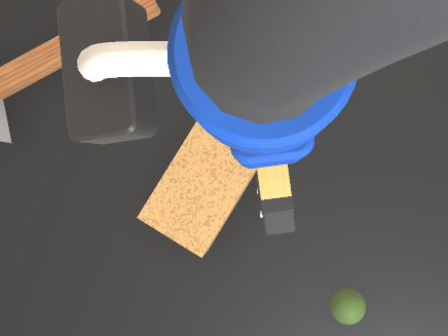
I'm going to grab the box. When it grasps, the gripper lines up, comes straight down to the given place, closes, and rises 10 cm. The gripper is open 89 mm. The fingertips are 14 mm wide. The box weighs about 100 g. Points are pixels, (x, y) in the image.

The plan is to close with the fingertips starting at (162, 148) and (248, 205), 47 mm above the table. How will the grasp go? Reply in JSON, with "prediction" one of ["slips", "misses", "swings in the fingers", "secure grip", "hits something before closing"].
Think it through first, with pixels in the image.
Way in: clear.
The fingers overlap it by 7 mm from their tips.
Width at the pads: 64 mm
Once gripped, the pads press on it head-on.
Weight: about 100 g
Center of mass: (209, 177), 1 mm horizontally from the middle of where it's gripped
The pads can hold that.
Answer: {"prediction": "secure grip"}
